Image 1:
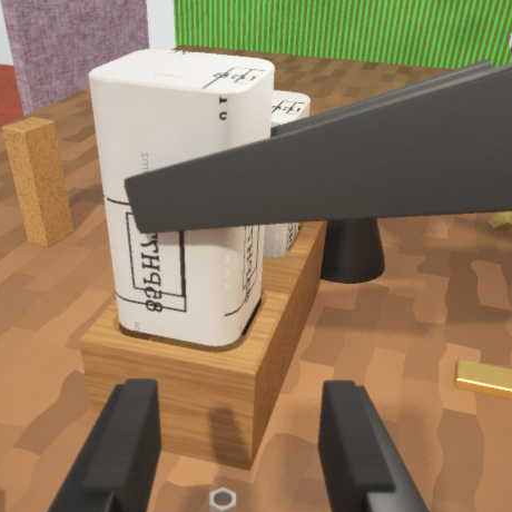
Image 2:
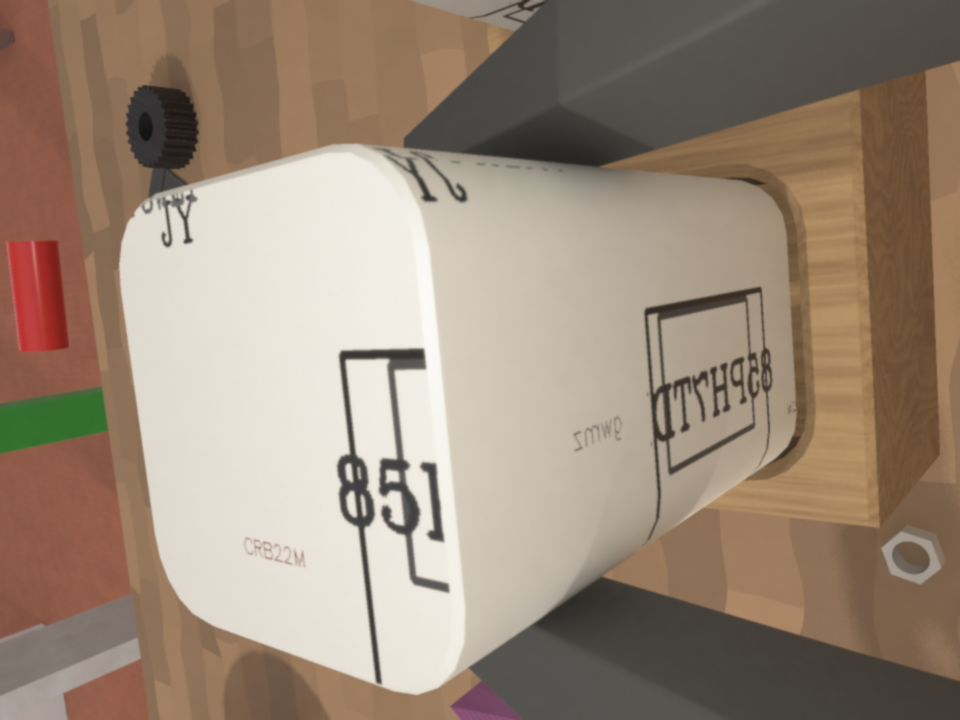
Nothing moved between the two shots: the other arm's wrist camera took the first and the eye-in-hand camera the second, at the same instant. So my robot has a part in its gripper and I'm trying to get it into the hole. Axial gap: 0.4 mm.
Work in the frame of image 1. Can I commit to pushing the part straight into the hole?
Yes. It's lined up and straight, so slide it straight in.

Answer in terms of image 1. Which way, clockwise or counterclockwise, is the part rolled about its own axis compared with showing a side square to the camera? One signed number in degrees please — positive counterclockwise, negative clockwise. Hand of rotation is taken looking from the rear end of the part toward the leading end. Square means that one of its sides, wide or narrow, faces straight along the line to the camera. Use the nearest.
-20.7
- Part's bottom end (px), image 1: [192, 307]
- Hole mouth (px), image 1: [192, 307]
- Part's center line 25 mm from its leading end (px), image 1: [190, 248]
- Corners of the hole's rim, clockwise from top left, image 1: [159, 270], [267, 288], [233, 353], [108, 329]
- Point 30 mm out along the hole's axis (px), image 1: [190, 236]
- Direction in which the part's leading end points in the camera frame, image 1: [-0.04, 0.76, 0.65]
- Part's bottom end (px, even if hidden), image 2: [655, 328]
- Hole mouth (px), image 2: [657, 328]
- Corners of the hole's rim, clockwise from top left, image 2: [533, 208], [789, 166], [806, 474], [555, 453]
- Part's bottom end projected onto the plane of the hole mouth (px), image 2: [656, 328]
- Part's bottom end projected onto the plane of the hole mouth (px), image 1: [192, 307]
